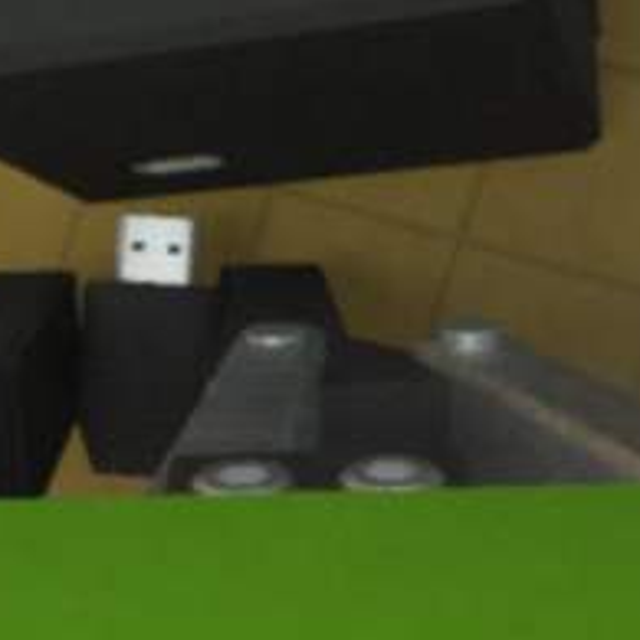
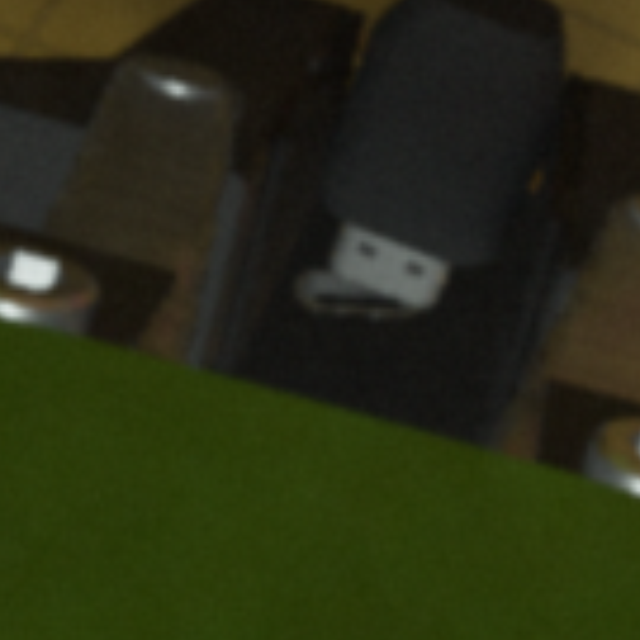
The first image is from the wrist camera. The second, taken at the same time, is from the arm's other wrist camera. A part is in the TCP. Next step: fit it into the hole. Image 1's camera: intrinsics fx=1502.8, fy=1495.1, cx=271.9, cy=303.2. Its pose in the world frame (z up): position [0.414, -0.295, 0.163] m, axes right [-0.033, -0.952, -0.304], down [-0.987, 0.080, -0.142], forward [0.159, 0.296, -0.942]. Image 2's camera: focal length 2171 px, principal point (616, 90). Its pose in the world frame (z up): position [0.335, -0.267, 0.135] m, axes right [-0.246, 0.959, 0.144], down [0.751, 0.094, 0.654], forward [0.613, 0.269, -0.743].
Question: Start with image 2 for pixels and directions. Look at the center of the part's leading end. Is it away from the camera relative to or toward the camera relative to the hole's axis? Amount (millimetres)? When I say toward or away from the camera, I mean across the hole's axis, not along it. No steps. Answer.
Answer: toward, 5.2 mm
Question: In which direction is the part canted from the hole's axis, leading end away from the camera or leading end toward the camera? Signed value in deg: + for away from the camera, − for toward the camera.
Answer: -4
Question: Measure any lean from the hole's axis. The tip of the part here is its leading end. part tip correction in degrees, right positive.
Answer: 6
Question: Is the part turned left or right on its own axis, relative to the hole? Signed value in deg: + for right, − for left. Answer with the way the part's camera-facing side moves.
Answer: -19
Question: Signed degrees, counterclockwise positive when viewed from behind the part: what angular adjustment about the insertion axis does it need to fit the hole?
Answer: +19
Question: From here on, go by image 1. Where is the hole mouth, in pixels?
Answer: (177, 165)
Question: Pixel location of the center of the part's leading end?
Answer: (159, 217)
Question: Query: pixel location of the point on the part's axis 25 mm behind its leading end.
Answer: (141, 461)
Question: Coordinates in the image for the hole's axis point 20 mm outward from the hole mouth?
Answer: (182, 351)
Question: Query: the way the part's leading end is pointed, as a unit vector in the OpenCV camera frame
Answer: [0.07, -0.99, 0.08]
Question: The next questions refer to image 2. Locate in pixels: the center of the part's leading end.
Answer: (381, 282)
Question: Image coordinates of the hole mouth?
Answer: (360, 292)
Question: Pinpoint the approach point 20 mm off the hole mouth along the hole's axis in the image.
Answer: (409, 99)
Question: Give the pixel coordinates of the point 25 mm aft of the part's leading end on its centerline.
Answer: (490, 16)
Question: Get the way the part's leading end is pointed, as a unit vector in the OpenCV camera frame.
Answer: [-0.35, 0.76, 0.54]
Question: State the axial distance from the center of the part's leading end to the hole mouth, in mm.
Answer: 6.8 mm
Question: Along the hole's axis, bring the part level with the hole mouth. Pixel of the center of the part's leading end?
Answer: (365, 344)
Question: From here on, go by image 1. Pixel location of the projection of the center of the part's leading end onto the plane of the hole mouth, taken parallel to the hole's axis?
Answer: (158, 153)
